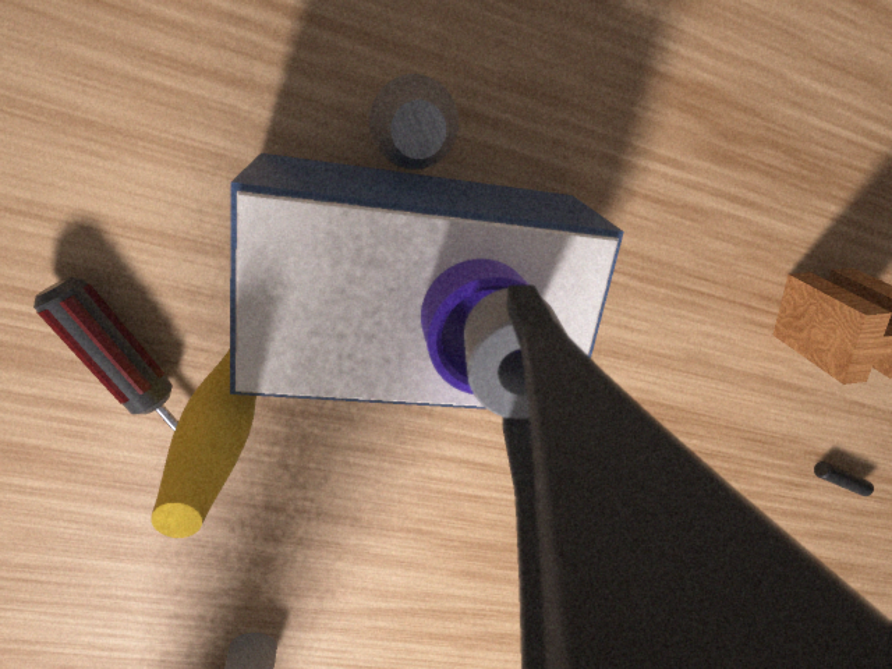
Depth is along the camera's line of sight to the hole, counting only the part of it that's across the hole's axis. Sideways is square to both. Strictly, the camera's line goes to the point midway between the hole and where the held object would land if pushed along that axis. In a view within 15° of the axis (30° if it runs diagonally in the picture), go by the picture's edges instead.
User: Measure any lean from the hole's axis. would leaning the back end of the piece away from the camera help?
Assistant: yes

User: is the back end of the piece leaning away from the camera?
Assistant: no

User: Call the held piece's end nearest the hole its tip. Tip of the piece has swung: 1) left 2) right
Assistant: 2

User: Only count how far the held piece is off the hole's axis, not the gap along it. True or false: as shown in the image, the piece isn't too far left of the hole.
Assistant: True

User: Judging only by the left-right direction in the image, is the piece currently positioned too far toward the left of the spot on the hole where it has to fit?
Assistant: No
